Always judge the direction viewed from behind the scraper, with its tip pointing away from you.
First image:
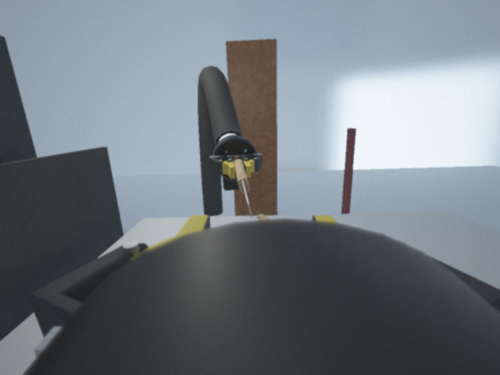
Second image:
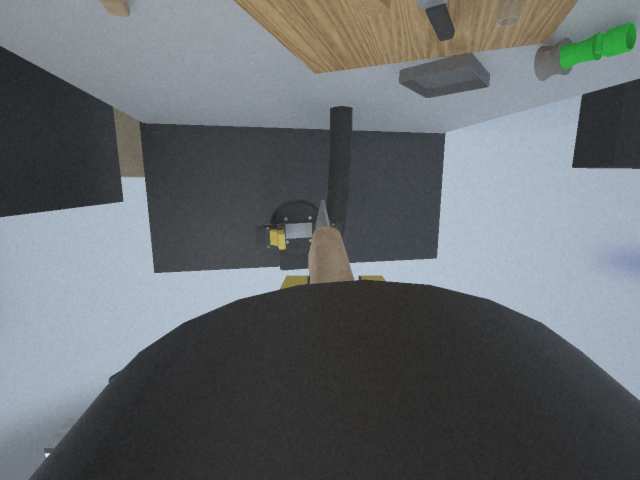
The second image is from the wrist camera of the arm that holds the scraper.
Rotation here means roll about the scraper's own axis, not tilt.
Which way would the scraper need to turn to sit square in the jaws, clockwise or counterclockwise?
Counterclockwise
